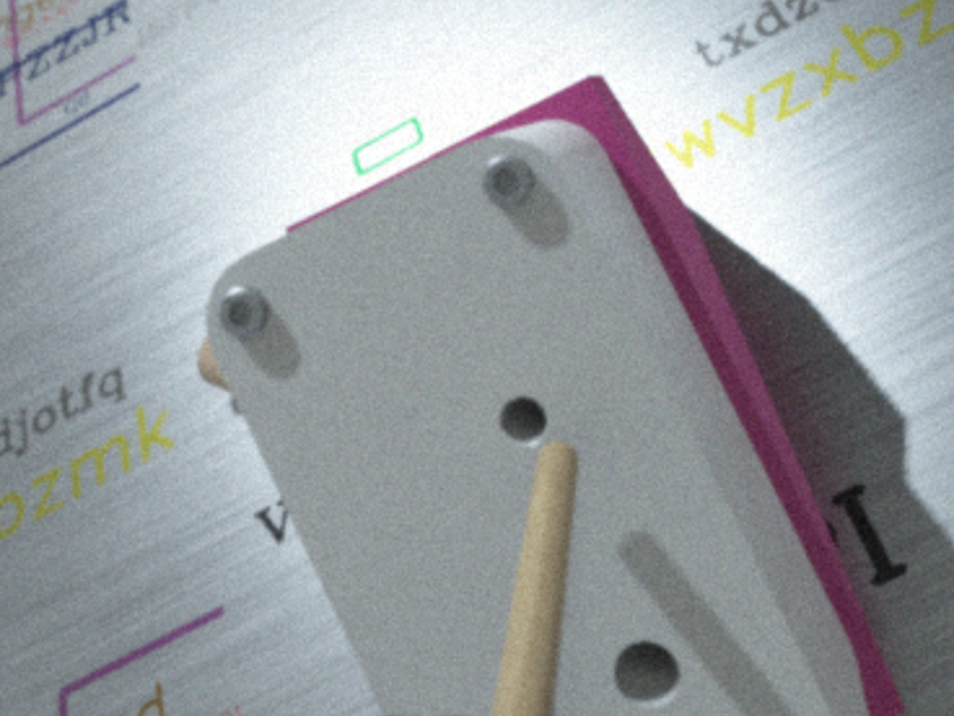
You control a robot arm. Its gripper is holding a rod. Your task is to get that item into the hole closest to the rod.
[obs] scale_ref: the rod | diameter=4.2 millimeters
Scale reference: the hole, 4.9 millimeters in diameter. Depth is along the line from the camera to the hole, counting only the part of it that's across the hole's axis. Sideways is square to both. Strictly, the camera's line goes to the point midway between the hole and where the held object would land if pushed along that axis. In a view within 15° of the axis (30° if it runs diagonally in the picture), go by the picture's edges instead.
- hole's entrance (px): (523, 421)
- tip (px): (558, 460)
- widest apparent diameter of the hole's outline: 47 px
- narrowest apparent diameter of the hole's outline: 45 px
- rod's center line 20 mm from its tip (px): (545, 550)
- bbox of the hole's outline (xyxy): [500, 397, 547, 444]
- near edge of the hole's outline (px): (534, 400)
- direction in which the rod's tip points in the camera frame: [0.09, -0.10, 0.99]
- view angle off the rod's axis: 22°
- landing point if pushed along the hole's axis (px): (561, 452)
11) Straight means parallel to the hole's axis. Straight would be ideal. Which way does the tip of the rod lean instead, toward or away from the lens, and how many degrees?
Toward the lens, 3°
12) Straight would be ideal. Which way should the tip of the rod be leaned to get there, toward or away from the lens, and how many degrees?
Away from the lens, 3°
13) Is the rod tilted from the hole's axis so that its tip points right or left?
left
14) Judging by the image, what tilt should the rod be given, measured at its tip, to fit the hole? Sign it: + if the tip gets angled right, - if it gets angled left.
6°
